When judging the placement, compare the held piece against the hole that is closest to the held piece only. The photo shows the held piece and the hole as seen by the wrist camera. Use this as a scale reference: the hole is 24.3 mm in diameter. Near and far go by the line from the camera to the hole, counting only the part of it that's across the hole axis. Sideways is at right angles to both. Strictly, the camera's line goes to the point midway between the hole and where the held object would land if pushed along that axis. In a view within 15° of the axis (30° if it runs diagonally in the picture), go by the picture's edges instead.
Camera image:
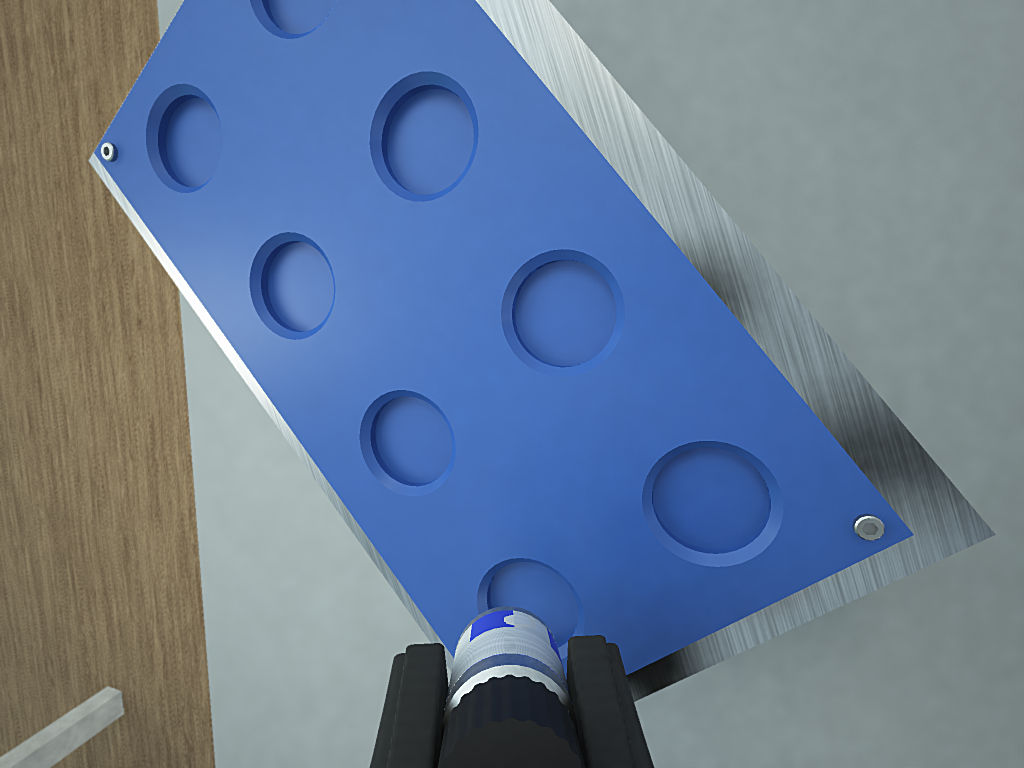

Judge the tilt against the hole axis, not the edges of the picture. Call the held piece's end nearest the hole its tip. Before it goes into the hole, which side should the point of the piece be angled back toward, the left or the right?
It should be angled back toward the right.
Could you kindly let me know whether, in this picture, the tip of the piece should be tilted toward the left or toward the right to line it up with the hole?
The tip should be tilted toward the right.
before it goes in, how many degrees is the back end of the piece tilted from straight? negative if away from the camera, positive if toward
+21°
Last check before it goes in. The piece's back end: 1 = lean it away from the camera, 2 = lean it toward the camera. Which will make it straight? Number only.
1
